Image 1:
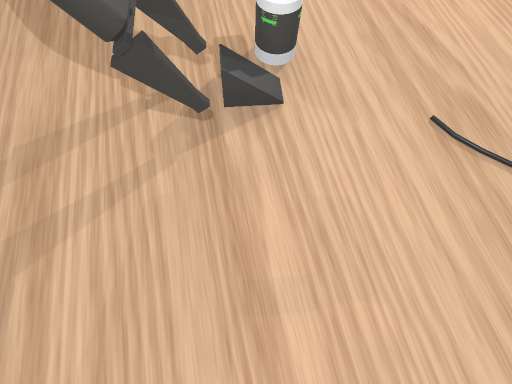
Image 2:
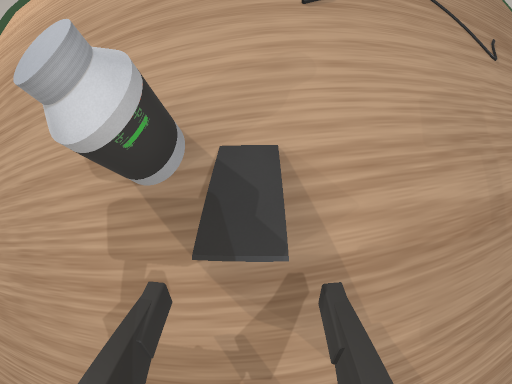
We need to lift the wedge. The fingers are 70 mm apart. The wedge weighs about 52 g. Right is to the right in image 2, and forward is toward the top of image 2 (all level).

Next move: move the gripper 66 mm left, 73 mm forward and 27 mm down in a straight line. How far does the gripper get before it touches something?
About 27 mm
